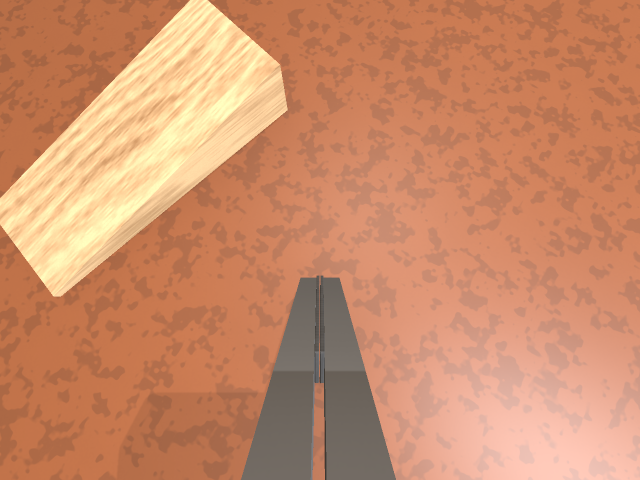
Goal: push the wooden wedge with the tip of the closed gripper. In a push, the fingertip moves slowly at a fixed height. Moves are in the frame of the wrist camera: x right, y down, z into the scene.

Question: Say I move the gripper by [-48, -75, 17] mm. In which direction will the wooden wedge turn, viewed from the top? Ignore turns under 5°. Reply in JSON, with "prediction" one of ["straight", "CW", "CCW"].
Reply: {"prediction": "CCW"}

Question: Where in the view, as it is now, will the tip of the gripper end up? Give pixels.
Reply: [205, 102]

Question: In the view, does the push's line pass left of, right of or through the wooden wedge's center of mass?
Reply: Right of it

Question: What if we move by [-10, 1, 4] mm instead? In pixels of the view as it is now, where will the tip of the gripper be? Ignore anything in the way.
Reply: [292, 289]

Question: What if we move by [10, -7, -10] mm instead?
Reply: [349, 271]
